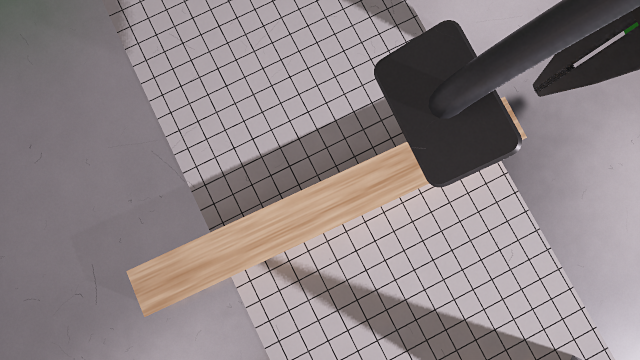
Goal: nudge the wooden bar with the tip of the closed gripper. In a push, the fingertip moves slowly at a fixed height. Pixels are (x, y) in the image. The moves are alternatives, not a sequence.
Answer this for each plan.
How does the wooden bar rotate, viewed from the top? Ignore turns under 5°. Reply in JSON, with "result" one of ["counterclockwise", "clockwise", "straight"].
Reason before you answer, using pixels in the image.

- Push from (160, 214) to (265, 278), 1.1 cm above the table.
Center of mass: (330, 204)
Looking along the push, its line passes 6.5 cm right of the center of mass.
Pushing on the right turns it counterclockwise.
Answer: {"result": "counterclockwise"}

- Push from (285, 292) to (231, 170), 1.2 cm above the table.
Center of mass: (330, 204)
Looking along the push, its line passes 5.2 cm left of the center of mass.
Pushing on the left turns it clockwise.
Answer: {"result": "clockwise"}

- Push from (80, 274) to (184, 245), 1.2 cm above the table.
Center of mass: (330, 204)
The line of the push goes through the center of mass.
That leaves almost no lever to turn it.
Answer: {"result": "straight"}

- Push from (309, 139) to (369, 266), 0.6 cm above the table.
Center of mass: (330, 204)
Looking along the push, its line passes 0.6 cm left of the center of mass.
Pushing on the left turns it clockwise.
Answer: {"result": "clockwise"}

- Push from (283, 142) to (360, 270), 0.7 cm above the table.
Center of mass: (330, 204)
Looking along the push, its line passes 0.6 cm right of the center of mass.
Pushing on the right turns it counterclockwise.
Answer: {"result": "counterclockwise"}
